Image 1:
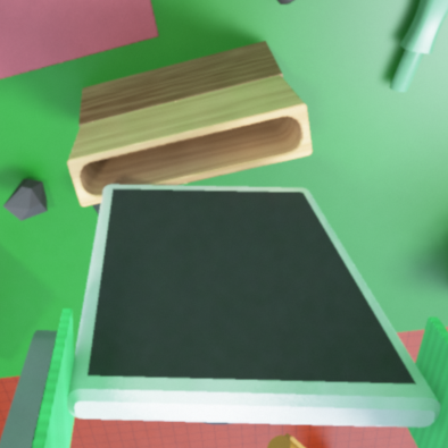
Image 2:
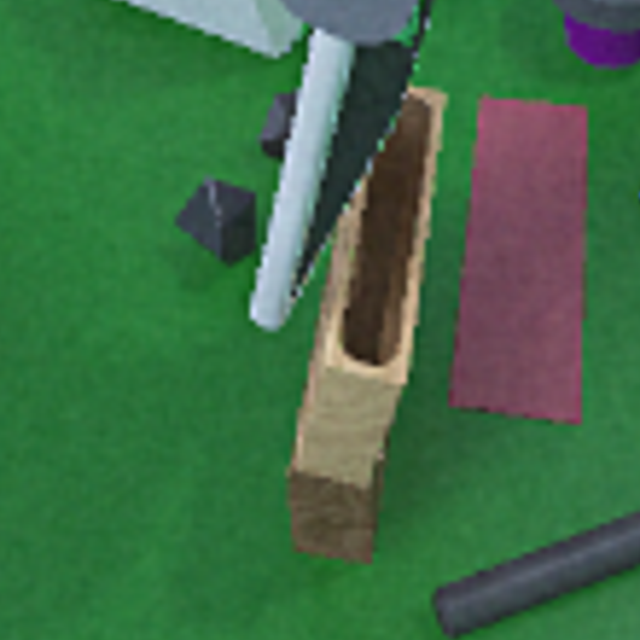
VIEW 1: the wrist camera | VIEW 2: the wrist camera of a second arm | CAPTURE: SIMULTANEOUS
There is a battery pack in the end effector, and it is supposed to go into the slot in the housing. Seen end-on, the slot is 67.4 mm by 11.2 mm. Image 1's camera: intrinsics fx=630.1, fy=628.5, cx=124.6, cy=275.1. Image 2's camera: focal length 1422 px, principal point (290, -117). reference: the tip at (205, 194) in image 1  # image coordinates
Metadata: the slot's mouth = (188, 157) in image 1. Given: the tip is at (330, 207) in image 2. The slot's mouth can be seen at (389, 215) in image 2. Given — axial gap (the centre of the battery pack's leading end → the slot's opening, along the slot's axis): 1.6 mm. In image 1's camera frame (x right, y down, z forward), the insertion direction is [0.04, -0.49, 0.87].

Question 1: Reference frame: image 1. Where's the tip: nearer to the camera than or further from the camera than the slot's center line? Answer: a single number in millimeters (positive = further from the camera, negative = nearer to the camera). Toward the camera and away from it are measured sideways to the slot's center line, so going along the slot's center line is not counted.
+11.9
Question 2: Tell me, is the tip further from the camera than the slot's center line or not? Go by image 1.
yes
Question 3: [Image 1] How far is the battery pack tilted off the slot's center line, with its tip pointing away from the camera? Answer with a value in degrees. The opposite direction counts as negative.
0
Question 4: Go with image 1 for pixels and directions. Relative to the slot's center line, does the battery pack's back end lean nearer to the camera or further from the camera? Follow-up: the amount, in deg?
0 degrees
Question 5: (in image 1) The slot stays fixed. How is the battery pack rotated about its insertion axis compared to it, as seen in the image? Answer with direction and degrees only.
clockwise 15 degrees
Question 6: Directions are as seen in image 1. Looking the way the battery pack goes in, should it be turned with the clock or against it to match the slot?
Against it
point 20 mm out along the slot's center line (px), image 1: (191, 181)
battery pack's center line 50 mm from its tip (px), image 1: (222, 272)
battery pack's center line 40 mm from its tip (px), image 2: (366, 75)
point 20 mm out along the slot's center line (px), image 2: (409, 152)
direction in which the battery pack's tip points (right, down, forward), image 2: [-0.14, 0.74, 0.66]
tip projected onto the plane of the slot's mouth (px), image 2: (329, 212)
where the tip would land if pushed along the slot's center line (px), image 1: (205, 192)
